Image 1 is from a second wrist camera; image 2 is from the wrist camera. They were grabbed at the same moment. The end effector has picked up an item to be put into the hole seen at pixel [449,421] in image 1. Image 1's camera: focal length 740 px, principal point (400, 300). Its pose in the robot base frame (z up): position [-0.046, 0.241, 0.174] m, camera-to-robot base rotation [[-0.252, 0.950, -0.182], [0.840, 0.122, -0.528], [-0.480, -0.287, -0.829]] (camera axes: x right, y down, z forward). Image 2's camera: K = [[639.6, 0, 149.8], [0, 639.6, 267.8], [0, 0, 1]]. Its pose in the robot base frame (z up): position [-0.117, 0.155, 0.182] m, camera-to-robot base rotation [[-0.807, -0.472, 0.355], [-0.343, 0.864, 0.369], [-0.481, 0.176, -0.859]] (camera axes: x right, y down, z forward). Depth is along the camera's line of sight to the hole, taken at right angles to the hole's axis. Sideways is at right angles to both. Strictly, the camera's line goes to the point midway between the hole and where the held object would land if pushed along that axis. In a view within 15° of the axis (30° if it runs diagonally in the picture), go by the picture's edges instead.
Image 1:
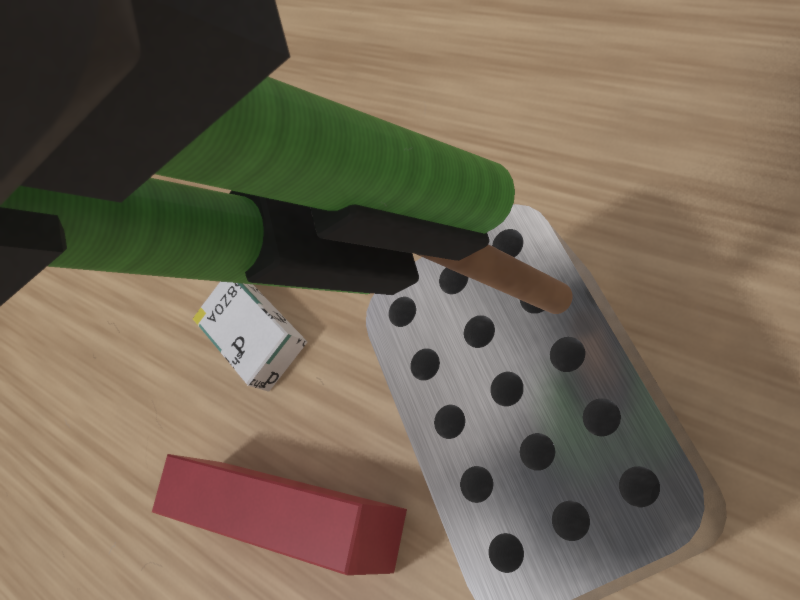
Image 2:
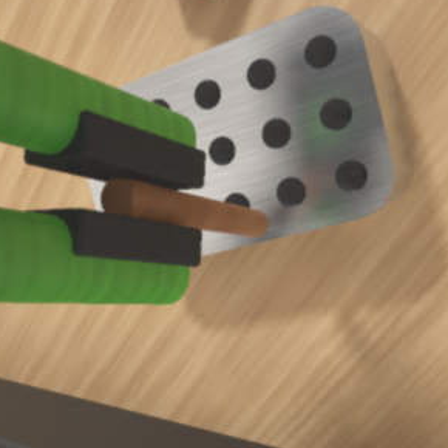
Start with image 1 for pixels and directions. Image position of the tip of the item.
(558, 298)
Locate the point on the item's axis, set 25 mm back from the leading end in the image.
(487, 265)
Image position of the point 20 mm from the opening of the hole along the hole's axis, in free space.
(404, 405)
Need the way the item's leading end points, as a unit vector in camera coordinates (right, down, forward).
[0.63, 0.22, 0.75]
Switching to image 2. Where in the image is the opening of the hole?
(207, 94)
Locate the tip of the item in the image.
(256, 223)
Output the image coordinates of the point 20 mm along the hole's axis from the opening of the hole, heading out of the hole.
(170, 89)
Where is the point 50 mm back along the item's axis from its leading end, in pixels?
(149, 203)
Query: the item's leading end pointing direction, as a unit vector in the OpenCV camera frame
[0.49, 0.00, 0.87]
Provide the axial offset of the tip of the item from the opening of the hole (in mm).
9.1 mm
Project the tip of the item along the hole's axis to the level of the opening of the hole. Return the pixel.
(269, 219)
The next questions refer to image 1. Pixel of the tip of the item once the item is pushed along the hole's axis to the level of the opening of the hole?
(571, 311)
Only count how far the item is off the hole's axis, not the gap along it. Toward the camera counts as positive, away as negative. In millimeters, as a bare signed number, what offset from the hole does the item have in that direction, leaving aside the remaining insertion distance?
10.9
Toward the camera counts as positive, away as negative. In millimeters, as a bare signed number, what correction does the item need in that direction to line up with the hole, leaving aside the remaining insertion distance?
-10.9
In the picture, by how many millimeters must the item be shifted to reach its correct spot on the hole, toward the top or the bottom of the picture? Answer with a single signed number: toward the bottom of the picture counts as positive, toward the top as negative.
+32.1 mm
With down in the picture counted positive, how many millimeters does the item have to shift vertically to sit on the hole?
32.1 mm
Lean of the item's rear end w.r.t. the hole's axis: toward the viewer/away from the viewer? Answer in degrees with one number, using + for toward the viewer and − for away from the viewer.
-7.1
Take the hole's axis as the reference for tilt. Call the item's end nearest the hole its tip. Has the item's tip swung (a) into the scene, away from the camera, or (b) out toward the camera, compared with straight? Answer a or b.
b
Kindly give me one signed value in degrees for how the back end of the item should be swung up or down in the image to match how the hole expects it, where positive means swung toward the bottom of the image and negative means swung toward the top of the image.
-7.6°
